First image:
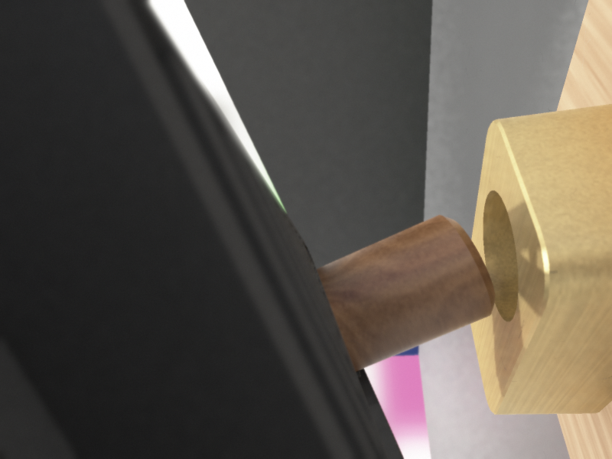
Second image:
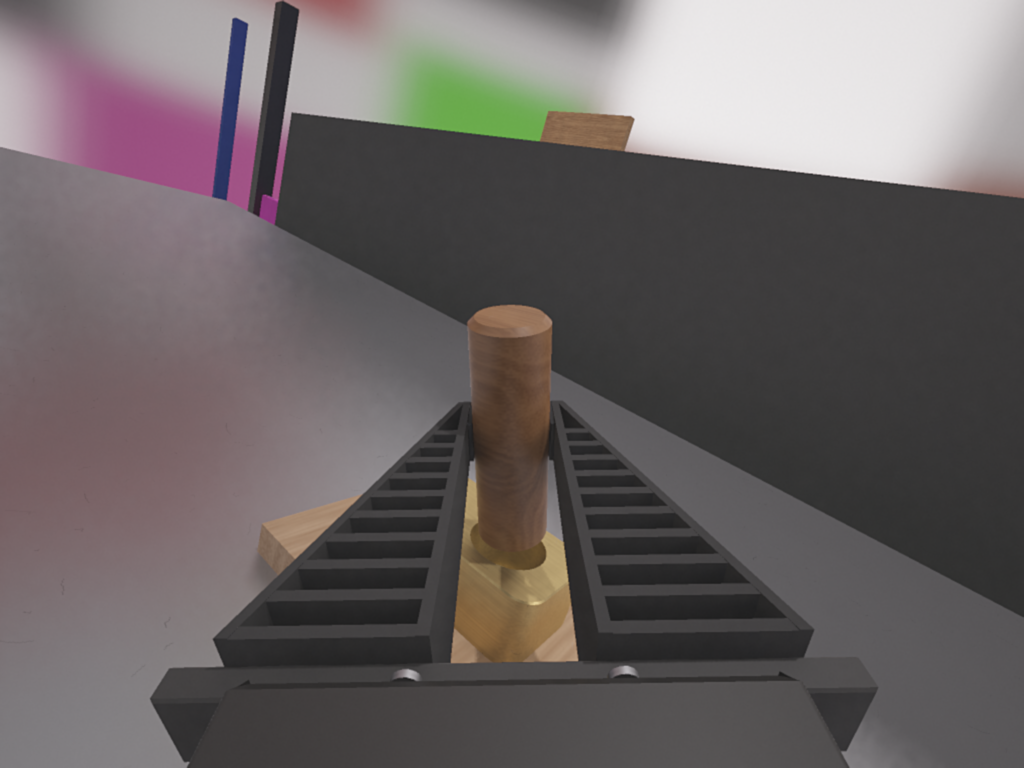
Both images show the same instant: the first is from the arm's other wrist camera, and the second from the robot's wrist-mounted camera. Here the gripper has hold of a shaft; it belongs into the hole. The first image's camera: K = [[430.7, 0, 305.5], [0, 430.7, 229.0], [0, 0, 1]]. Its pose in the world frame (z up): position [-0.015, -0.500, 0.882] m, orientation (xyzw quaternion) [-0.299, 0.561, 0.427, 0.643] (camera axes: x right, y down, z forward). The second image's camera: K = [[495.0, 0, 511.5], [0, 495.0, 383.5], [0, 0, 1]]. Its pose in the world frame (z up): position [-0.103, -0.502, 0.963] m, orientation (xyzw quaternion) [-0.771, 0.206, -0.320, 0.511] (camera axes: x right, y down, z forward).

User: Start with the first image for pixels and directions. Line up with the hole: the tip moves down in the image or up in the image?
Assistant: up
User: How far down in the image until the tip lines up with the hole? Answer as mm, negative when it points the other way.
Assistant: -0.8
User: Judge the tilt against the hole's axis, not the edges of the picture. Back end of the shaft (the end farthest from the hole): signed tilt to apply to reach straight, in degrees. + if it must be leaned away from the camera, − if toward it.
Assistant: 4°
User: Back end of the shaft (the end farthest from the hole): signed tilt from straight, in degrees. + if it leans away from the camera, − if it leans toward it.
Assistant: -4°
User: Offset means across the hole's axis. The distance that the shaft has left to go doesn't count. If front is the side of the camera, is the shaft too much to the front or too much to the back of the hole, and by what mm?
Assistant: Too much to the front, 1.2 mm.
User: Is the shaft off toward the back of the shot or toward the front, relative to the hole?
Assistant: Toward the front
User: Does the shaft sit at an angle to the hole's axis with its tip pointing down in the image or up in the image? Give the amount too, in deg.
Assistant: up, 19°
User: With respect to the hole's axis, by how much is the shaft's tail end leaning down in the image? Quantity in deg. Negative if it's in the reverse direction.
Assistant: 19
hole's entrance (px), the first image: [498, 255]
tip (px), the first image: [470, 261]
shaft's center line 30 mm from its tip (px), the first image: [348, 313]
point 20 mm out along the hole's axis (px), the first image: [407, 262]
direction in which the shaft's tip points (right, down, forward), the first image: [0.91, -0.41, -0.09]
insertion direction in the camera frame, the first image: [0.98, -0.09, -0.19]
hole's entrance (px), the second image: [508, 542]
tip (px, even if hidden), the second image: [512, 530]
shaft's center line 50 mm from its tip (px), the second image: [510, 410]
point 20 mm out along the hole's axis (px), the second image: [524, 496]
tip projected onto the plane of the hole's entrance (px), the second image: [507, 544]
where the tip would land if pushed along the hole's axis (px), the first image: [499, 258]
